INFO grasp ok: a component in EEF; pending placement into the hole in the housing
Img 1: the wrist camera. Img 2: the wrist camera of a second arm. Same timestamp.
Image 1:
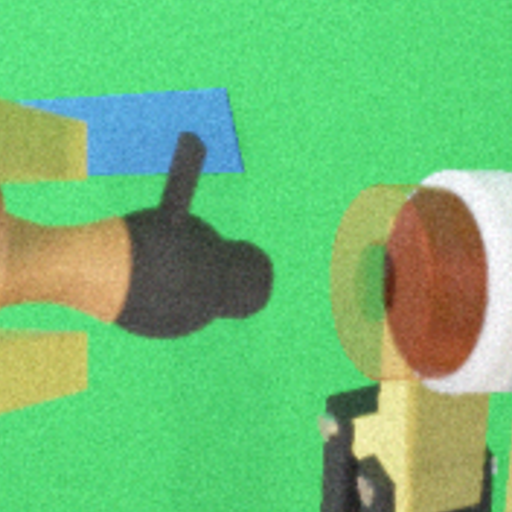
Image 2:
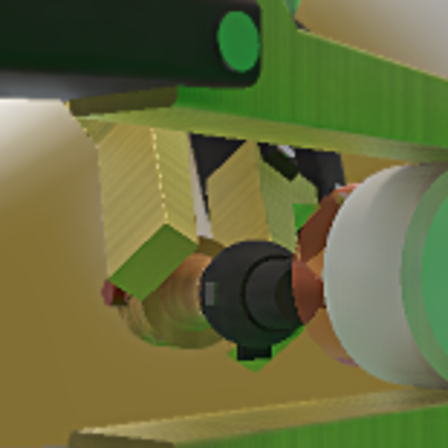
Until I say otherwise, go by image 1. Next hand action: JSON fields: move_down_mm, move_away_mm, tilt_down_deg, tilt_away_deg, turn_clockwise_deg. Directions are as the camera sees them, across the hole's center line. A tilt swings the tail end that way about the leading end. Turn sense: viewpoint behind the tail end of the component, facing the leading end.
{"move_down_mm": 0.2, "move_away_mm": -2.9, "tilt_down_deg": 5, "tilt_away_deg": 2, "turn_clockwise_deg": 0}
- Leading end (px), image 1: [259, 281]
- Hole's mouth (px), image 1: [374, 282]
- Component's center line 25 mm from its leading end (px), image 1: [52, 264]
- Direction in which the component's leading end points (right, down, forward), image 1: [0.97, 0.07, 0.24]
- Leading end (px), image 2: [298, 294]
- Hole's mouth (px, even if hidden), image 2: [366, 275]
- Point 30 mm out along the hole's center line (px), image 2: [238, 274]
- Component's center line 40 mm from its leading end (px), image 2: [175, 292]
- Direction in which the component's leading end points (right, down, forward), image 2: [0.56, 0.00, -0.83]
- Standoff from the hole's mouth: 12.8 mm
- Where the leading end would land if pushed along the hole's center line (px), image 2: [358, 296]
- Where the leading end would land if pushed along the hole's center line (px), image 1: [362, 280]
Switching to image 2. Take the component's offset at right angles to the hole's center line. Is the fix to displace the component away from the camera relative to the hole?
Yes
